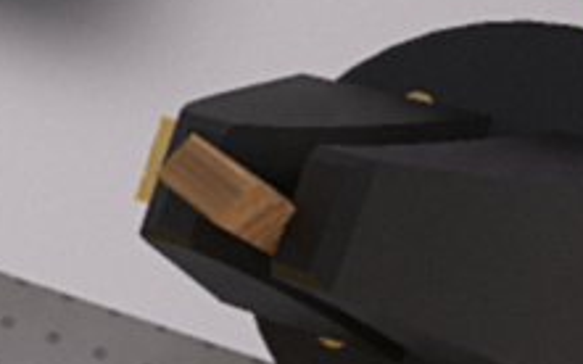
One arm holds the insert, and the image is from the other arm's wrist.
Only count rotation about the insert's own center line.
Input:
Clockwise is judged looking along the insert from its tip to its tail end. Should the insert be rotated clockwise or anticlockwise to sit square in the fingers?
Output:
Anticlockwise
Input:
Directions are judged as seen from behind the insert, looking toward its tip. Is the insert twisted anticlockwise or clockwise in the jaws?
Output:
Anticlockwise
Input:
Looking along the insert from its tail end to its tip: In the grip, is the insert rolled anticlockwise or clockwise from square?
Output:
Anticlockwise
